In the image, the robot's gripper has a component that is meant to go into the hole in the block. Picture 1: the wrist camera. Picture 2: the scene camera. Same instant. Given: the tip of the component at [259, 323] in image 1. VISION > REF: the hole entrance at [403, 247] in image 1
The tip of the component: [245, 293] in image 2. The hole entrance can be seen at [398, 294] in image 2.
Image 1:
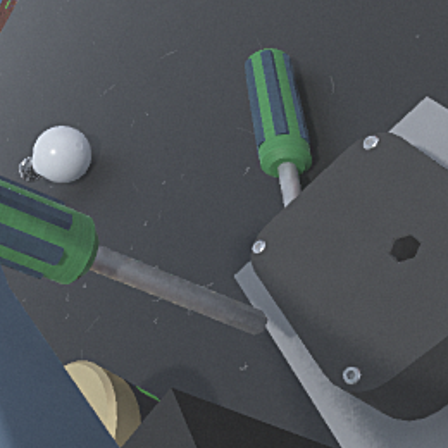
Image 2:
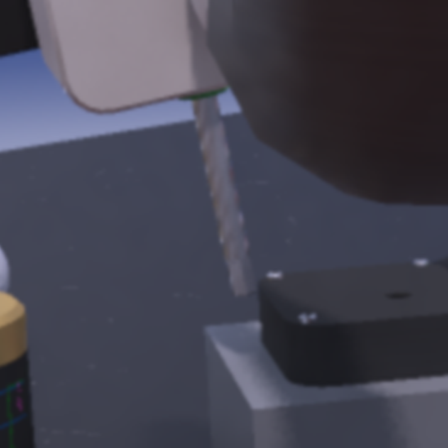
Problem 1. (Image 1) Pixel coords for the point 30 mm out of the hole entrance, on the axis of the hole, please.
[311, 186]
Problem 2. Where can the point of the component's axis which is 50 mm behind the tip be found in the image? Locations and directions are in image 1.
[96, 258]
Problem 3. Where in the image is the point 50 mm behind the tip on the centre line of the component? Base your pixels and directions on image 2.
[205, 107]
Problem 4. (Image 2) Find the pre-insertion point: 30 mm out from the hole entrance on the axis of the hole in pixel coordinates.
[393, 180]
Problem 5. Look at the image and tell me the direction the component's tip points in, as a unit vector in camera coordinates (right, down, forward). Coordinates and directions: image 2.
[0.20, 0.96, 0.19]
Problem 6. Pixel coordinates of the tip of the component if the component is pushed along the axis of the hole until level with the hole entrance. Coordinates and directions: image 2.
[245, 300]
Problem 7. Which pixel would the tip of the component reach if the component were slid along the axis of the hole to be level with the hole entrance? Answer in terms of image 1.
[264, 326]
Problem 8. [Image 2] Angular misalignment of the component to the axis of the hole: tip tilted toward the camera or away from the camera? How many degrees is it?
away, 2°
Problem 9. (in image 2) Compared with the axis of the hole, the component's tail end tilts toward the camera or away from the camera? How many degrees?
toward, 2°
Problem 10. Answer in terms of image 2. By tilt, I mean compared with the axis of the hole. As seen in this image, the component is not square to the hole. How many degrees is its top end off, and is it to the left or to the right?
8 degrees, to the left
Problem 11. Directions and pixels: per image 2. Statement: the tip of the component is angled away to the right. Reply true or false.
true
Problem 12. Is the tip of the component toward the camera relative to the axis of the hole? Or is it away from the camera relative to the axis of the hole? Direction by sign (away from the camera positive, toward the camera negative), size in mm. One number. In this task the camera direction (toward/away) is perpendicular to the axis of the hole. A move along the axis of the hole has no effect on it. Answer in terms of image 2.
2
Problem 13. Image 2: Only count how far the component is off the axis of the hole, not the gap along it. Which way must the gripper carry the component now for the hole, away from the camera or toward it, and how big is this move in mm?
Toward the camera, 2 mm.
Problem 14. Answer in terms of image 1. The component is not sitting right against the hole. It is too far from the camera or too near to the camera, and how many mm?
Too far from the camera, by 19 mm.
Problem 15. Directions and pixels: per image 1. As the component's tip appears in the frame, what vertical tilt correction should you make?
Tip tilted down
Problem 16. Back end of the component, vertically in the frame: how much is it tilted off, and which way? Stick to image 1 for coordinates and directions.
8°, down
